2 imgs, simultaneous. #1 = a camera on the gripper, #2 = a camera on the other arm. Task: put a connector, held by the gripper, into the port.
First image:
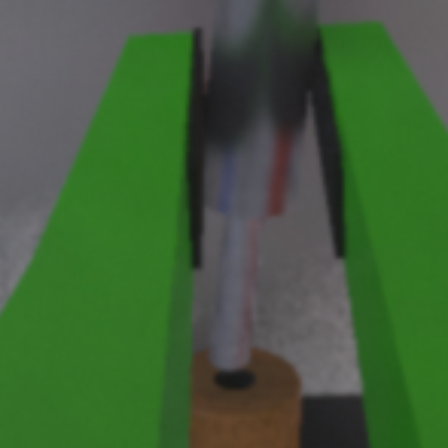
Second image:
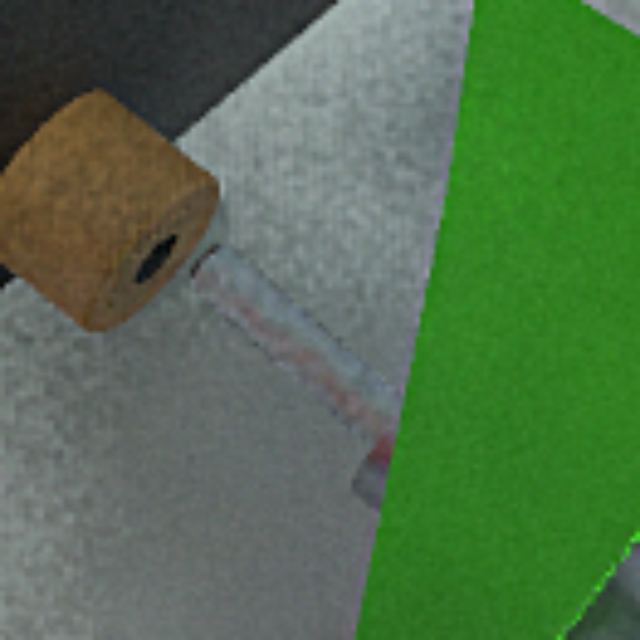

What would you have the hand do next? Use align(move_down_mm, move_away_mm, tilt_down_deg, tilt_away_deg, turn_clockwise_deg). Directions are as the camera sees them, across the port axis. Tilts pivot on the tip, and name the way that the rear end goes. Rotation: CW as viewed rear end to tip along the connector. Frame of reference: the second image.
align(1.9, 1.7, -3, 2, 0)
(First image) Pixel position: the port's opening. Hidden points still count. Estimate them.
[234, 379]
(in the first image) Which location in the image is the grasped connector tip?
[228, 363]
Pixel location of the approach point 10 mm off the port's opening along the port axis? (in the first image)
[239, 288]
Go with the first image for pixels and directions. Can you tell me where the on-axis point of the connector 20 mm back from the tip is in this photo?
[249, 176]
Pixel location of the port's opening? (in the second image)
[155, 258]
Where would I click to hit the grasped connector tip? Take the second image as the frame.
[204, 261]
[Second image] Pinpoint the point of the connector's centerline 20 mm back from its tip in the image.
[428, 457]
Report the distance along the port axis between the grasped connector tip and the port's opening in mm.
3.2 mm
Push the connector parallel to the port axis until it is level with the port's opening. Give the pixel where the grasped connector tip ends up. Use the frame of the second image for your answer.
[168, 232]
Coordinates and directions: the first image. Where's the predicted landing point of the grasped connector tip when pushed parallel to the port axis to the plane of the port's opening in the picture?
[227, 392]
